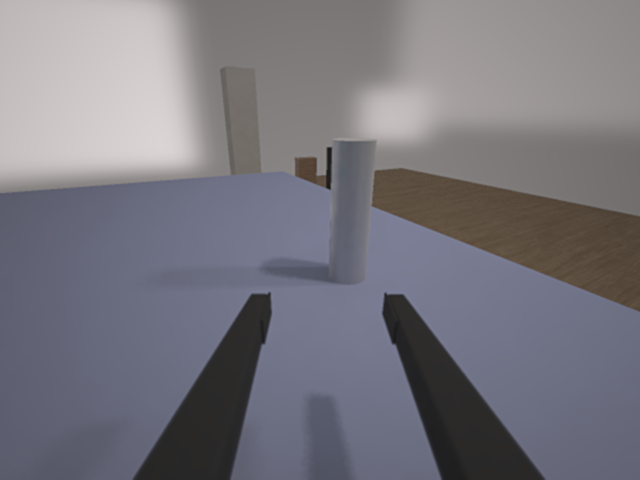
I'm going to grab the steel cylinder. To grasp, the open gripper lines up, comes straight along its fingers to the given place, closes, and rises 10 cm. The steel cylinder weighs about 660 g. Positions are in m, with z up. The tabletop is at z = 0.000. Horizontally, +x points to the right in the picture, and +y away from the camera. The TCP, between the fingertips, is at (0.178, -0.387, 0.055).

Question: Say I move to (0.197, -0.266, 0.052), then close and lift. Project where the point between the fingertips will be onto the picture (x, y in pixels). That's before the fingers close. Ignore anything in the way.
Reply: (348, 216)

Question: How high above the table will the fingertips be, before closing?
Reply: 0.052 m

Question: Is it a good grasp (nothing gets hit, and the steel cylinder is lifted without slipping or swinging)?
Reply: Yes

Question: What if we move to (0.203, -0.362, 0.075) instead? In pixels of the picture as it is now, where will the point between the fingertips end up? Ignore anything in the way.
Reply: (382, 233)

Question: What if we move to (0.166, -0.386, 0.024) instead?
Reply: (299, 359)
